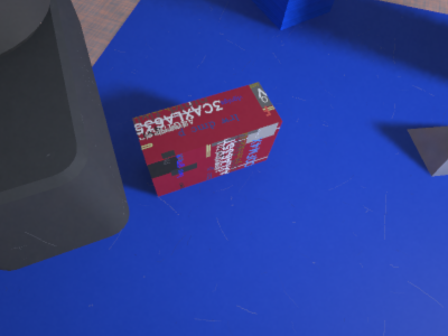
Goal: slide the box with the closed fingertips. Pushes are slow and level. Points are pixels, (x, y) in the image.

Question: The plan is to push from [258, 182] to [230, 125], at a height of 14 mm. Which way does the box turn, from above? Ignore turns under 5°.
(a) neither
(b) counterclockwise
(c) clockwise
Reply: b

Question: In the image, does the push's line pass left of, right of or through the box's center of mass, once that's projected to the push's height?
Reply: Right of it

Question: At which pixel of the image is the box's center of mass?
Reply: [206, 141]

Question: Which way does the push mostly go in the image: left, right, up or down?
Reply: up
